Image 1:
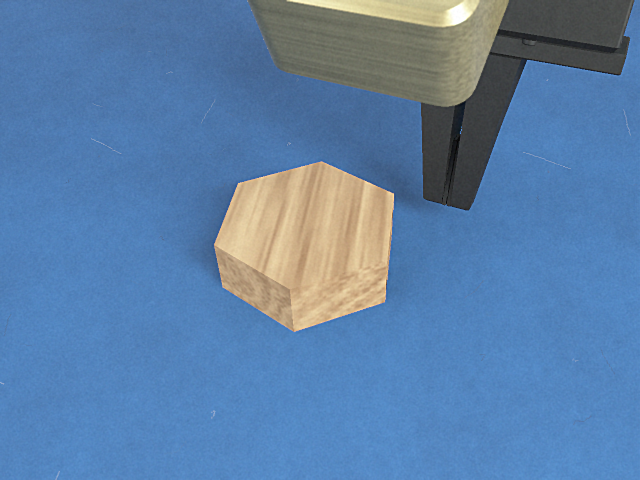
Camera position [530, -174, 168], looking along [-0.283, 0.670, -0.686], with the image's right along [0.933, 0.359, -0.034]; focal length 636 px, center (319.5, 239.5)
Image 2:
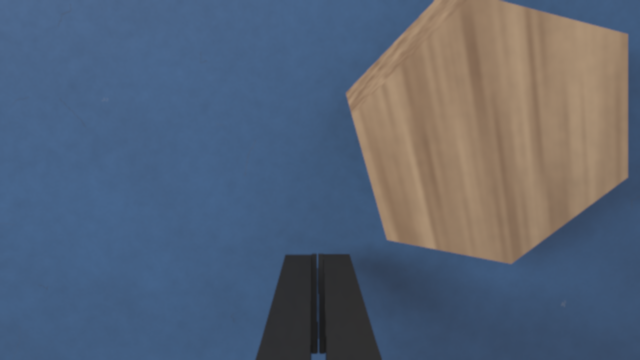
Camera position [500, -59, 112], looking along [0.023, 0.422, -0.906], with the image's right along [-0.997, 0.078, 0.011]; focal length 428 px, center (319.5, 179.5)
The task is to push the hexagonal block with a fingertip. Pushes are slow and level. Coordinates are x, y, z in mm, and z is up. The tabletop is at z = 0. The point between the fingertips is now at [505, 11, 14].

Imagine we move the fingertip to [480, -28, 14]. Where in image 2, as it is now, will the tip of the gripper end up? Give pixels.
[409, 116]

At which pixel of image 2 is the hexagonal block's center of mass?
[478, 132]

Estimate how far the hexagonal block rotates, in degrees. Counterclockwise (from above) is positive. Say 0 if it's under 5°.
-17
